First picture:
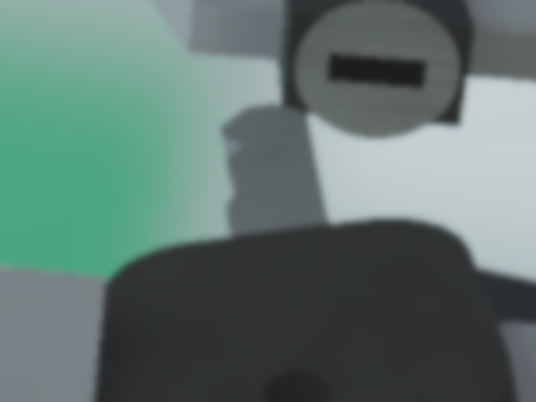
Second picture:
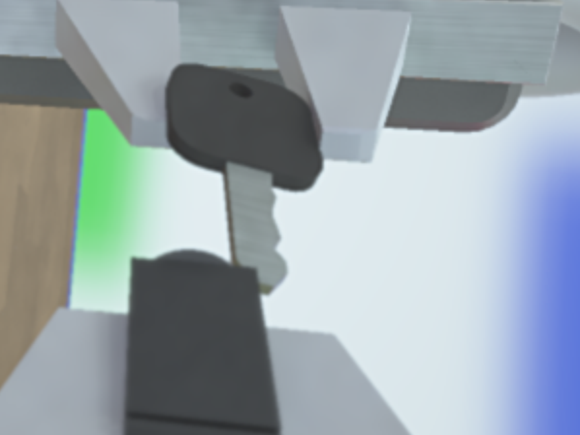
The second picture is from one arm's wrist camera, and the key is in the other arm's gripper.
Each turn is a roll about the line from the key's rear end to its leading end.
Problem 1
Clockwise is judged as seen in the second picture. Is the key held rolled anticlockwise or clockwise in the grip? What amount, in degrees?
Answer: 14.7 degrees clockwise
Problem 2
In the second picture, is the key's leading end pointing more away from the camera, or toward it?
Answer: Toward
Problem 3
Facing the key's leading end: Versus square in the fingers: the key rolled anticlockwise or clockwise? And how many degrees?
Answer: 14.7 degrees clockwise
